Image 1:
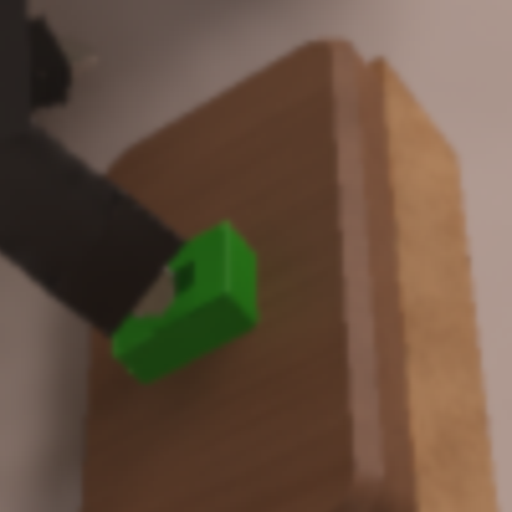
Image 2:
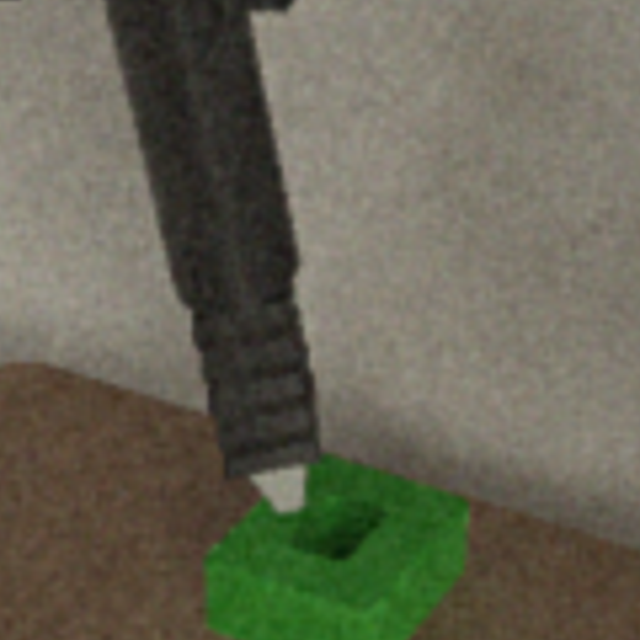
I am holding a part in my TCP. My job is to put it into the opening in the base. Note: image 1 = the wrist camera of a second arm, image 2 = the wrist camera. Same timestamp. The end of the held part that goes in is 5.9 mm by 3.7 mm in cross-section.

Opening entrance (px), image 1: [168, 286]
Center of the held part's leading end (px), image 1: [164, 303]
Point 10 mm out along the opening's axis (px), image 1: [115, 227]
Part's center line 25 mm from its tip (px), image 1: [20, 191]
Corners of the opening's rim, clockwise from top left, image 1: [143, 287], [194, 259], [194, 286], [142, 314]
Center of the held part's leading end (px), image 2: [288, 501]
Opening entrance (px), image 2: [338, 527]
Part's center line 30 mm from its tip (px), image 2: [188, 57]
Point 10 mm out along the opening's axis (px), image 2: [340, 399]
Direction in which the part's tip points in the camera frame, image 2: [0.23, 0.80, 0.56]
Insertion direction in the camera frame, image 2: [0.04, 0.73, 0.68]
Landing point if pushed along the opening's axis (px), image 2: [288, 512]
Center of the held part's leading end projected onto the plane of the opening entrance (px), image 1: [169, 308]

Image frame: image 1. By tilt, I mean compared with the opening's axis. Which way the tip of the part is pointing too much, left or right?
It points too much to the right.

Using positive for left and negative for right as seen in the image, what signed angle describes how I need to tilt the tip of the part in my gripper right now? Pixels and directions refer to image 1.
7.0°

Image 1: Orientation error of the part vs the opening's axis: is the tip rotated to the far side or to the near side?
Far side

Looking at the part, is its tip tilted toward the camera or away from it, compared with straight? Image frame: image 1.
away

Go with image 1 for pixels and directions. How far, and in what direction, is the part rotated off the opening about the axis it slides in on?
32.0 degrees counterclockwise

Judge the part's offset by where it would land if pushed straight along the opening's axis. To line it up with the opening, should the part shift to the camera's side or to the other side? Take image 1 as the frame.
the other side

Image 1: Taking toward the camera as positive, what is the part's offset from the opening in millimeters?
3.4 mm

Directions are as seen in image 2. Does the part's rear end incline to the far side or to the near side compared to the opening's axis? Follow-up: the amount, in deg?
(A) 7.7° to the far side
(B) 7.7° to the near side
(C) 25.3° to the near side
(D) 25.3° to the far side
A

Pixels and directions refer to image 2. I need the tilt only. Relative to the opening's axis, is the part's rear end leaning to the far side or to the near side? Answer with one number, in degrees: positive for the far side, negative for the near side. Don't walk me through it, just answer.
7.7
